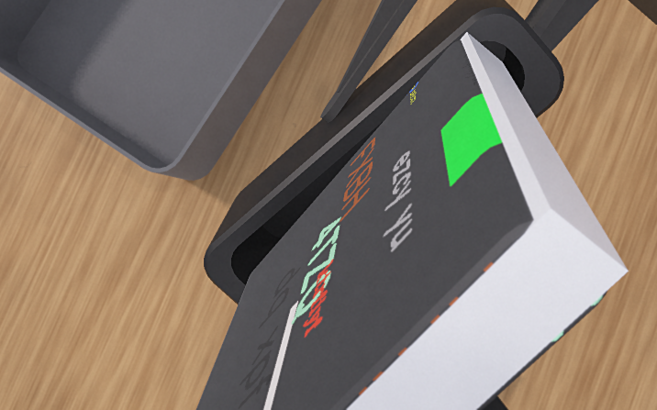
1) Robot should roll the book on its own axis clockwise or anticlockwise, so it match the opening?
clockwise

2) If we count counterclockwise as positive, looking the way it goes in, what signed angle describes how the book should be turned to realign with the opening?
-8°

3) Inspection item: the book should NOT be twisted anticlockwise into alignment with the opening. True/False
True

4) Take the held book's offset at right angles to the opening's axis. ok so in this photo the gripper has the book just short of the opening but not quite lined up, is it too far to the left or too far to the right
too far to the left

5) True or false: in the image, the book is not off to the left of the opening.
False

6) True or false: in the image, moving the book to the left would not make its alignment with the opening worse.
False

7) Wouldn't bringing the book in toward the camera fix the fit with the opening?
Yes

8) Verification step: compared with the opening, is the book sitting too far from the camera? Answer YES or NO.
YES
